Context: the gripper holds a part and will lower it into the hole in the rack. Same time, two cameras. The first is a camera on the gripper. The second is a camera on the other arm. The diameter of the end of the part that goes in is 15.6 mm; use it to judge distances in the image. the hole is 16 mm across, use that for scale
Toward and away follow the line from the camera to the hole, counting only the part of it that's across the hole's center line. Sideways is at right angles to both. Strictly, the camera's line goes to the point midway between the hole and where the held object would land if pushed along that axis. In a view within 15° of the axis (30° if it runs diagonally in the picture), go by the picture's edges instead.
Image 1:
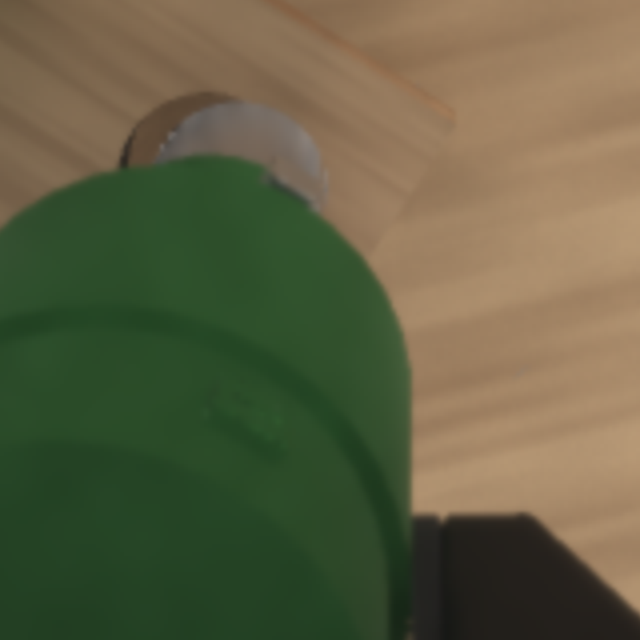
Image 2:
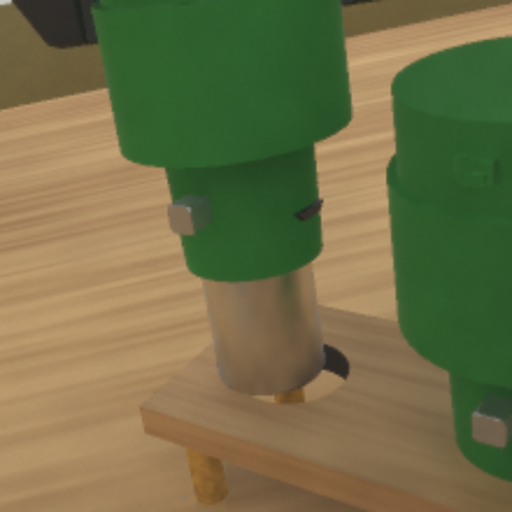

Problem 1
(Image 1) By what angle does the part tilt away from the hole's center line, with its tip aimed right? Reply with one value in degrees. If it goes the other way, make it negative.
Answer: -2
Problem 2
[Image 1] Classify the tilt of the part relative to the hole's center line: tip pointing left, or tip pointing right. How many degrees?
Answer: 2 deg left
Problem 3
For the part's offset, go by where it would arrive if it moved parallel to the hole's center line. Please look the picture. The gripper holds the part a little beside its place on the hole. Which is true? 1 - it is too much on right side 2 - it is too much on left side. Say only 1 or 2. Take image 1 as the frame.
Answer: 1
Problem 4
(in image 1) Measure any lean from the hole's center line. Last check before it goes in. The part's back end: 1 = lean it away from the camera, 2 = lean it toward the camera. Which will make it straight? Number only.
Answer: 2
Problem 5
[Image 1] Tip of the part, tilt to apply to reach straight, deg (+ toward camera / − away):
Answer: -4°
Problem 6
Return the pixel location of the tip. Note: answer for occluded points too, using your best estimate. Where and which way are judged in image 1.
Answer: (240, 183)
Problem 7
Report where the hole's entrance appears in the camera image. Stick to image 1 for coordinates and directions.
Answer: (206, 181)
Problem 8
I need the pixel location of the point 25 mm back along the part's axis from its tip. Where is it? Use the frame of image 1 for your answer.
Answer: (197, 316)
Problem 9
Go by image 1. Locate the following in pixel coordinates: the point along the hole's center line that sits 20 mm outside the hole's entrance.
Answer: (164, 260)
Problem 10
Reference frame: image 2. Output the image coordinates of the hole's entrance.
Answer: (294, 370)
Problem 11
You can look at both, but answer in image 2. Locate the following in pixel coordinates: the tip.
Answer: (271, 368)
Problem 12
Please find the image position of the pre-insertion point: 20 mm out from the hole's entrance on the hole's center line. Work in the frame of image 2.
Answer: (277, 248)
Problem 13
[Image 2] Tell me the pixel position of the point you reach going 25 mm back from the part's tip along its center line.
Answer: (247, 208)
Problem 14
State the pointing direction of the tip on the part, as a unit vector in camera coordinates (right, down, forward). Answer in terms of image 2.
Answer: [0.16, 0.91, 0.37]
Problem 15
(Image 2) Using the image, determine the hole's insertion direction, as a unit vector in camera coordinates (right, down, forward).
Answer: [0.16, 0.88, 0.44]
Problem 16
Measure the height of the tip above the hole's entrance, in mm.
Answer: 0.7
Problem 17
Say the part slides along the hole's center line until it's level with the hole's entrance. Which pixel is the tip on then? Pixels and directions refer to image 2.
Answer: (272, 372)
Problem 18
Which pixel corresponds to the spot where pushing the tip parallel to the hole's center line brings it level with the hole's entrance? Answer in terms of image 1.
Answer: (241, 181)
